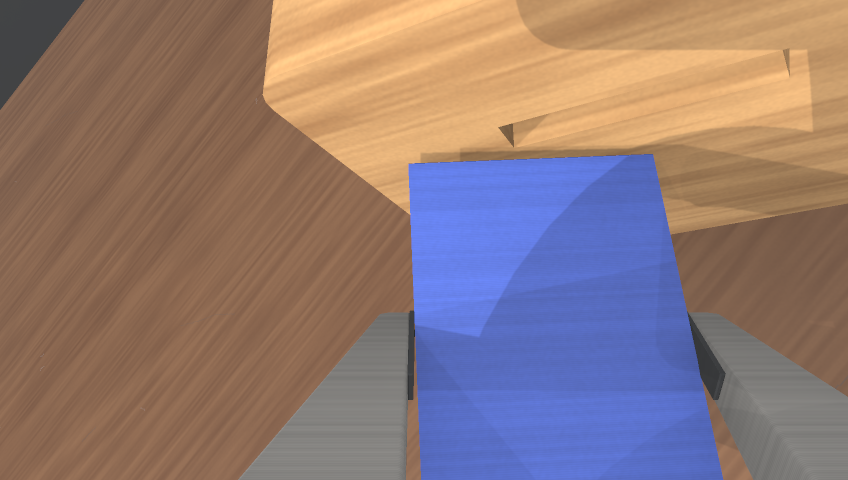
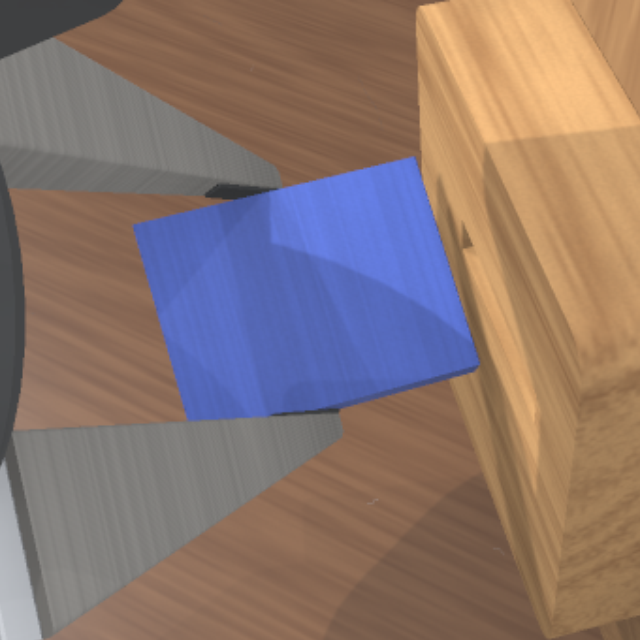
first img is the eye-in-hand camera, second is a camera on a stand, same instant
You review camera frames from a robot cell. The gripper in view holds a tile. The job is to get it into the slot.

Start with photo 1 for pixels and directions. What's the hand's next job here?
Tilt the tile's rear end 3° left, pivoting on its leading end. Roll it 28° counterclockwise, as seen from its rear end. Move the tile 18.4 mm right and 9.0 mm to the near side. Then push it straight in.
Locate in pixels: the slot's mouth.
[635, 104]
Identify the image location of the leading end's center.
[528, 167]
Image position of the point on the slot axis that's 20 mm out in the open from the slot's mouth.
[651, 217]
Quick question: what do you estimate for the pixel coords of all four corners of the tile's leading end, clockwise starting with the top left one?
[408, 162], [652, 153], [641, 171], [409, 180]
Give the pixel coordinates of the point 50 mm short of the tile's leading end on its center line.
[565, 463]
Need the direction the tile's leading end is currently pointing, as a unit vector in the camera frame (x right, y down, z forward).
[-0.04, -0.91, 0.40]
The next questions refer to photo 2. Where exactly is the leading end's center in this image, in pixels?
[445, 264]
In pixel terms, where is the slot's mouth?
[496, 316]
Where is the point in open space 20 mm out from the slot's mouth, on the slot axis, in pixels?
[389, 341]
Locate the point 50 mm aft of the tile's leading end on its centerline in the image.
[190, 330]
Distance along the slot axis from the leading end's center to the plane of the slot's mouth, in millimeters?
4.0 mm
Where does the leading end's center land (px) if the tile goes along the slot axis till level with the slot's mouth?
[465, 259]
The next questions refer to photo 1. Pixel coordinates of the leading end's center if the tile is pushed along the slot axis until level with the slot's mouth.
[526, 147]
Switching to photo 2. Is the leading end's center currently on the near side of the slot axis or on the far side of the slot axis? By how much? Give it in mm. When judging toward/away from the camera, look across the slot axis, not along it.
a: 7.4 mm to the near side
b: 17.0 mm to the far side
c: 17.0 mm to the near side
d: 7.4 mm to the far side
b
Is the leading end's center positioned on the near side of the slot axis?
No
